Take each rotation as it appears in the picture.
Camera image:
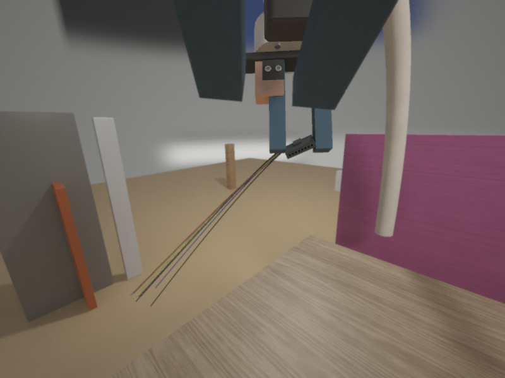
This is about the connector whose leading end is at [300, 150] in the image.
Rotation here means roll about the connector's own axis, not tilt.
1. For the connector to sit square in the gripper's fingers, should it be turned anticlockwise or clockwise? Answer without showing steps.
Clockwise
